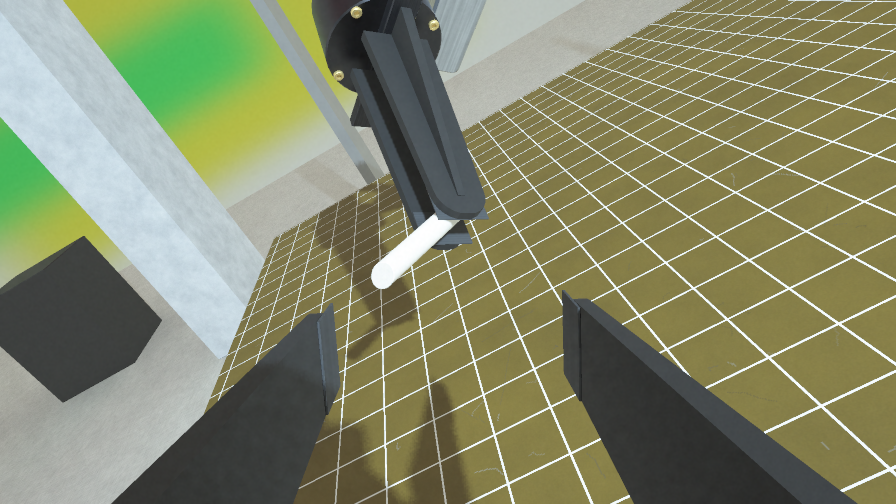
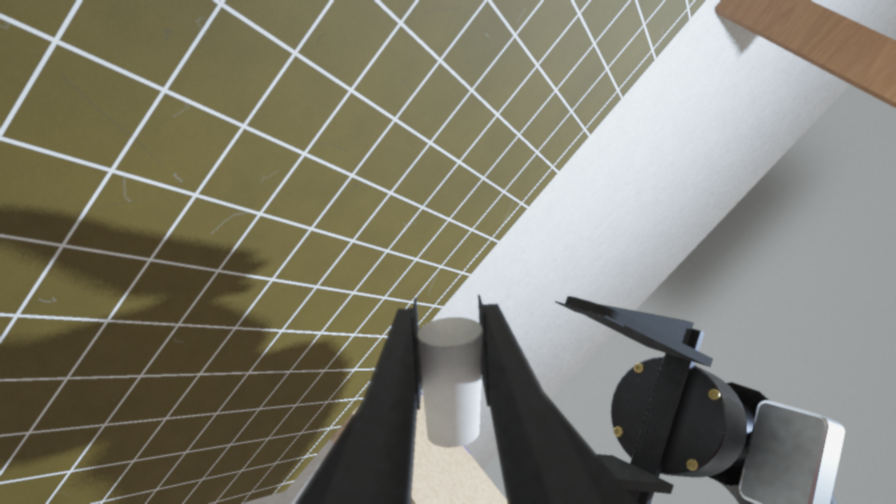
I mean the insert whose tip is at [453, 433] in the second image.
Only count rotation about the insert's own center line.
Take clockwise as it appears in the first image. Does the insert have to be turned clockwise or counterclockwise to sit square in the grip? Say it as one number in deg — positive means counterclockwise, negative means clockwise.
+5

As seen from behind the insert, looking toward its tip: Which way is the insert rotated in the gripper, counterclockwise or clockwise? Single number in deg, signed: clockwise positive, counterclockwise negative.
-5

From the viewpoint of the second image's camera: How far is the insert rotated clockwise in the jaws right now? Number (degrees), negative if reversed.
-5

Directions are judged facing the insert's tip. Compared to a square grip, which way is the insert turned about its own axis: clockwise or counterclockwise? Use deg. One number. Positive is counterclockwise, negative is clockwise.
-5
